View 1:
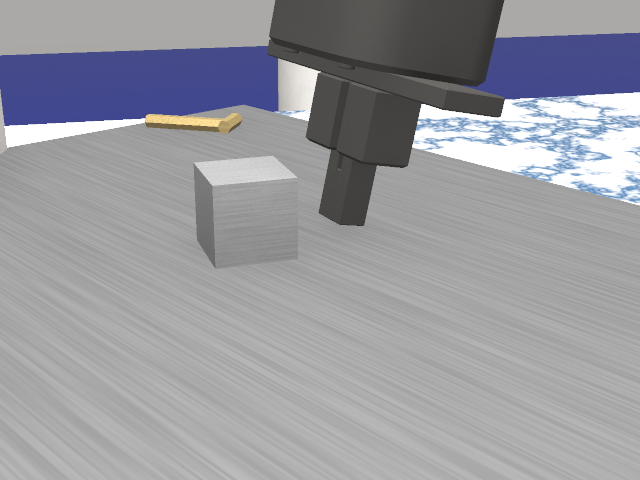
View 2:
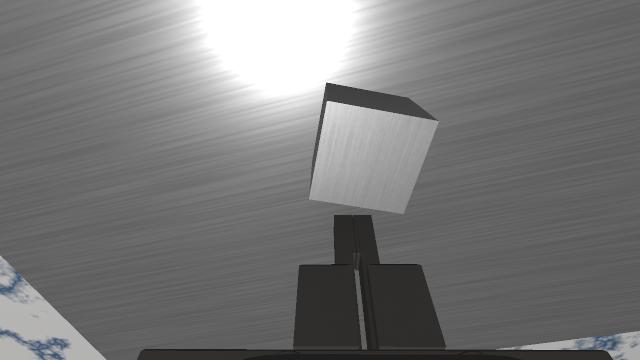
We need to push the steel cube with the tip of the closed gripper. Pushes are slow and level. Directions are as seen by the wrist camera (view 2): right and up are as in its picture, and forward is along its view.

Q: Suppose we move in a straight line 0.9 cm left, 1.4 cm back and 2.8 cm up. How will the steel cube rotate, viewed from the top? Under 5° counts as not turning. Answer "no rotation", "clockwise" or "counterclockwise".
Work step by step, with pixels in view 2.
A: The push goes from (351, 223) to (330, 144).
In view 2, it goes mostly up.
The center of mass is at (362, 144). Projected to the push's height, it's at (359, 134).
The push's line passes left of the center of mass.
Pushing up, left of the center of mass, turns it clockwise.
Answer: clockwise
